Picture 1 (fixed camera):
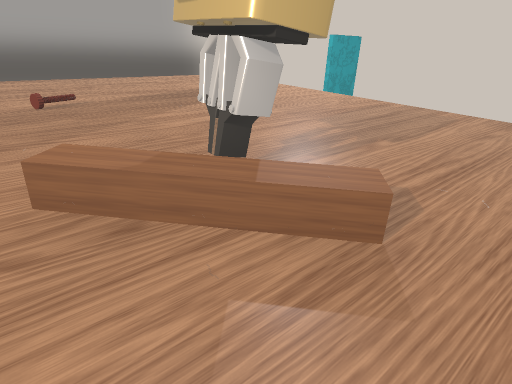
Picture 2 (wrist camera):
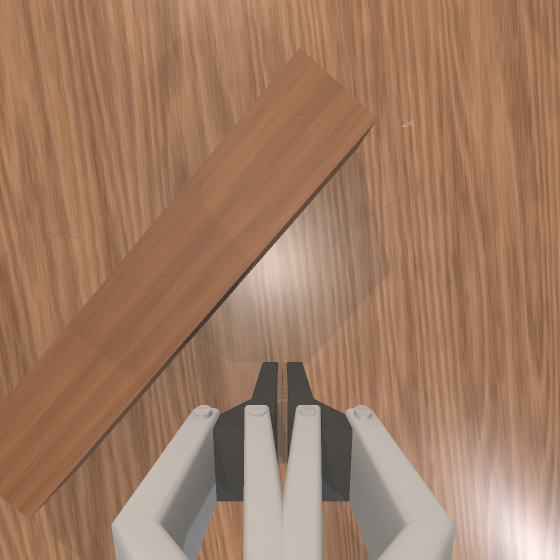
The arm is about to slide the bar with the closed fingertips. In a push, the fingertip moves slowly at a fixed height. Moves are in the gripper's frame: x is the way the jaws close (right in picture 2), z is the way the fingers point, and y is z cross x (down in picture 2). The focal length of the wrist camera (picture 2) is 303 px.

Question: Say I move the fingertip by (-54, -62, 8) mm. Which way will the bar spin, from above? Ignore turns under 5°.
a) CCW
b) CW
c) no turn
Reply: a

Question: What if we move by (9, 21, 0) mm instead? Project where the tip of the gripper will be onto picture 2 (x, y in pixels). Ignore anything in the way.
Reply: (305, 435)

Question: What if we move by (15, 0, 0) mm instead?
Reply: (320, 389)

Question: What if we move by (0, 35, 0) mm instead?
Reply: (282, 465)
